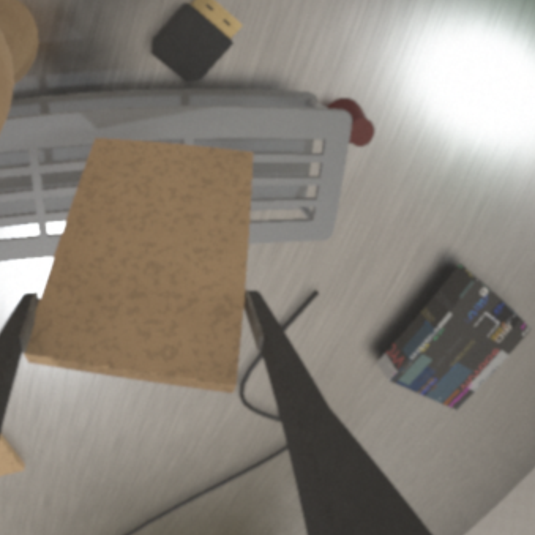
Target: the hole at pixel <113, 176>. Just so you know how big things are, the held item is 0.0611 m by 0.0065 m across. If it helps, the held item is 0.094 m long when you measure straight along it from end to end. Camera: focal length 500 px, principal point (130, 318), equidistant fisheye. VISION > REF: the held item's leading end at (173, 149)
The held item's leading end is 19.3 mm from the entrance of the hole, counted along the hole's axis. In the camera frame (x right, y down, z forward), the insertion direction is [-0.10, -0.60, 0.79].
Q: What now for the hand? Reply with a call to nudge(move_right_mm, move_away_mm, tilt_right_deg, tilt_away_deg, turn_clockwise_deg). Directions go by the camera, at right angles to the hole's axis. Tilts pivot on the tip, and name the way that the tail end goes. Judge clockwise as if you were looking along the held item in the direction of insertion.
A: nudge(-26.7, 9.4, 23, -18, 1)
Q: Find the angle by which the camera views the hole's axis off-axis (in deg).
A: 21 degrees
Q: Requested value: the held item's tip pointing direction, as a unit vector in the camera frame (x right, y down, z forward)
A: [0.19, -0.86, 0.47]
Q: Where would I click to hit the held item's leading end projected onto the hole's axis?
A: (116, 193)
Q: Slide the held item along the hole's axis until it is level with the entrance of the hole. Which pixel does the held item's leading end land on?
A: (165, 135)
